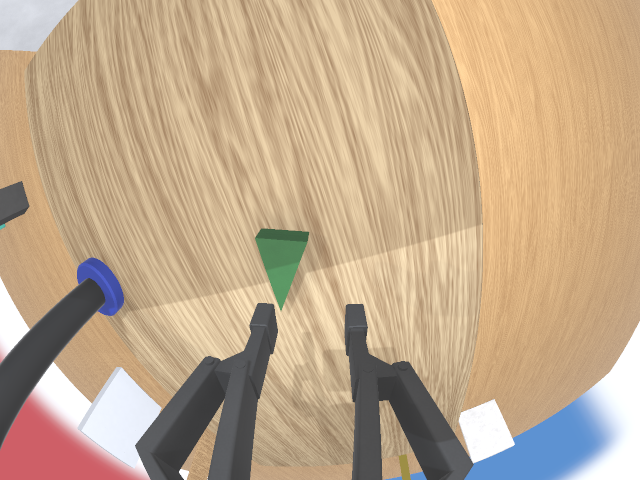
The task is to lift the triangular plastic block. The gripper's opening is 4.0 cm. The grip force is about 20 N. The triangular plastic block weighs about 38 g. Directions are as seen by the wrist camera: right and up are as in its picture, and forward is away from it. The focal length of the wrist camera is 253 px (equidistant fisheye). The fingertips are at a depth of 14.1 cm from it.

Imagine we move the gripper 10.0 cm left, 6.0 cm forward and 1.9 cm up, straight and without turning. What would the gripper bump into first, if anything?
Nothing
